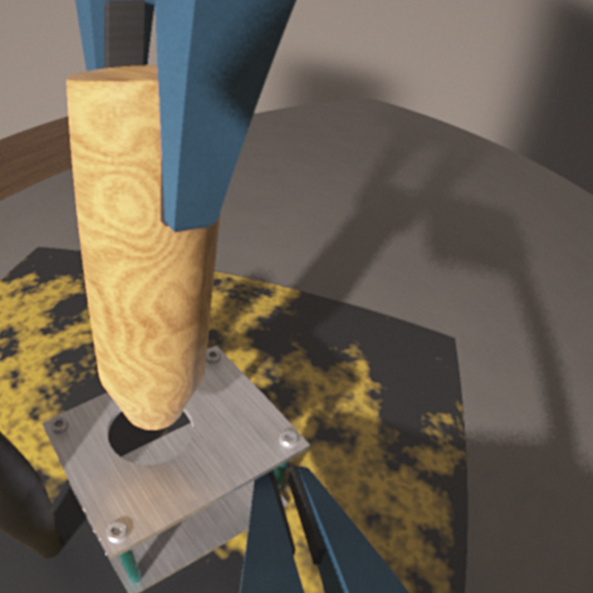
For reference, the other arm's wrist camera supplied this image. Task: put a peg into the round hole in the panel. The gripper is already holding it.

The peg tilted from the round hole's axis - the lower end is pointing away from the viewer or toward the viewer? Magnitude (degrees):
1° away
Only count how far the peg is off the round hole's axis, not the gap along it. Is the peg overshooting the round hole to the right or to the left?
right
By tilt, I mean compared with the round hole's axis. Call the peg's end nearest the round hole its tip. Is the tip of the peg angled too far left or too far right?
Too far left
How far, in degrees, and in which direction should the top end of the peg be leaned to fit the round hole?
3° to the left
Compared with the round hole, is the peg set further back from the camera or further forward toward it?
Further forward
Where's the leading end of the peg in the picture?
(153, 406)
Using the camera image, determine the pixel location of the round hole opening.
(149, 428)
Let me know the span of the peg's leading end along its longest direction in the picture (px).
57
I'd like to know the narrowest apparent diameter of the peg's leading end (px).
44
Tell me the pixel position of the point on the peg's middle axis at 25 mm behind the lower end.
(151, 347)
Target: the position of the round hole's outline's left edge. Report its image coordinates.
(107, 434)
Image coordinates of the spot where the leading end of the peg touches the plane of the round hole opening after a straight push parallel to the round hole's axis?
(157, 437)
